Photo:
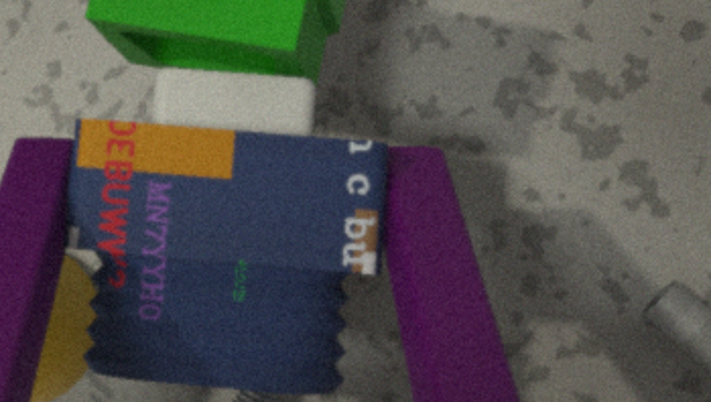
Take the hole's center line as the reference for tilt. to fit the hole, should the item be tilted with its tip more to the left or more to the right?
right
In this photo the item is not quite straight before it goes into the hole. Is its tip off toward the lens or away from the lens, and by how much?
Toward the lens, 3°
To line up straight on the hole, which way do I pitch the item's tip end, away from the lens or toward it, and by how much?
Away from the lens, 3°
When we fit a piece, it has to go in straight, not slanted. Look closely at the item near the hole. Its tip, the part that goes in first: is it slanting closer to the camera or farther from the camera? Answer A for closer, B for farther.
A
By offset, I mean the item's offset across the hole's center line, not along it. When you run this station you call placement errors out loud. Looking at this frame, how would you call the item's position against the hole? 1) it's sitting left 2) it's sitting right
2
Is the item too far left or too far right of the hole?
right
